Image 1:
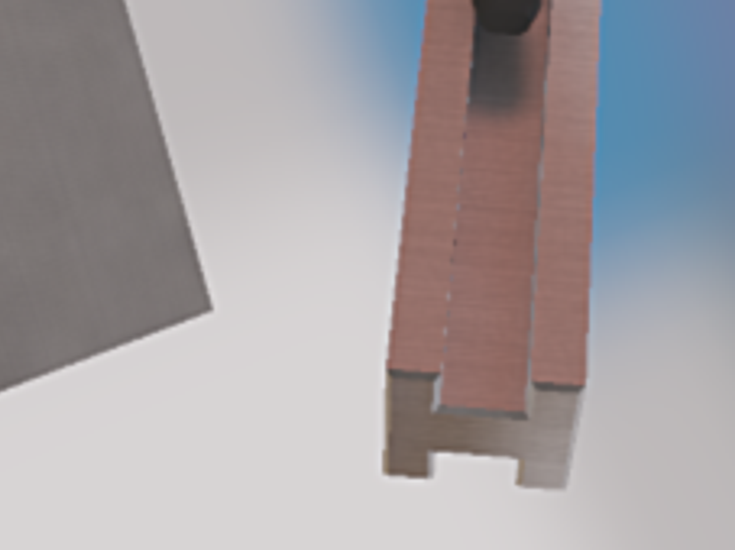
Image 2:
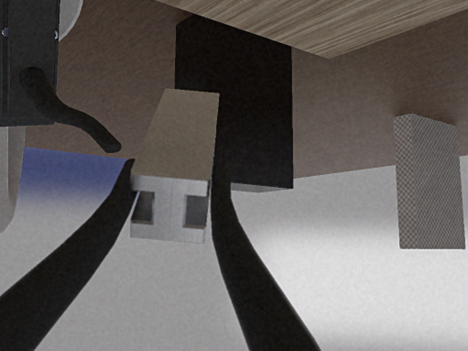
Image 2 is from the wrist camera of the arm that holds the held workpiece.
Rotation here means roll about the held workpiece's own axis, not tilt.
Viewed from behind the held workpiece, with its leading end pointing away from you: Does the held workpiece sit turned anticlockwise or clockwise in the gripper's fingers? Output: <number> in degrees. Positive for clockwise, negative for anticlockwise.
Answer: +5
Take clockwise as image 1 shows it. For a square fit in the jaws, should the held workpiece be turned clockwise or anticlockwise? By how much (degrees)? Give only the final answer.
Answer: 5° clockwise
